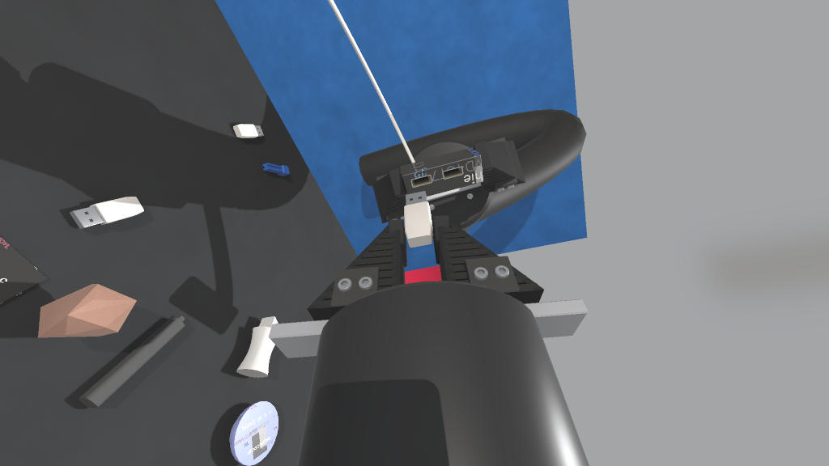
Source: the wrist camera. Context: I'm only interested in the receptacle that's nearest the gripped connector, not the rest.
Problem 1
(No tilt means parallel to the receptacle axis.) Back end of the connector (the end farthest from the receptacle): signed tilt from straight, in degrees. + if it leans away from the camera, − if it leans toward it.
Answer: 11°
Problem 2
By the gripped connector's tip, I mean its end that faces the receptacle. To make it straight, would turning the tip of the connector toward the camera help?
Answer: No
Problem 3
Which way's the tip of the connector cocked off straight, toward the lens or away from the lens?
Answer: Toward
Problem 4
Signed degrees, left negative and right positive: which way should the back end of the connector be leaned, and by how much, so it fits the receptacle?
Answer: +9°
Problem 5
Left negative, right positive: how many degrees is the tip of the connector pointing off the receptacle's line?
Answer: 9°
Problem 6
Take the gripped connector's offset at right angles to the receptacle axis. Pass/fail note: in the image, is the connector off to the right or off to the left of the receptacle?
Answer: Off to the left
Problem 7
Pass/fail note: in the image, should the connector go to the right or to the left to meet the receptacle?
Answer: To the right
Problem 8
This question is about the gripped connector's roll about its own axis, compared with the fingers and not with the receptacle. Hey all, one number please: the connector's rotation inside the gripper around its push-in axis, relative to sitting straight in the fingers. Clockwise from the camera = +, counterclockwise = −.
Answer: -8°
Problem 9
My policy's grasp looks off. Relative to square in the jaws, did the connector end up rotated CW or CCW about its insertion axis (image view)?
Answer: CCW
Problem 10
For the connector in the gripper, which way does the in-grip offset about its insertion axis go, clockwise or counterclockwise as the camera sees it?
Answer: counterclockwise
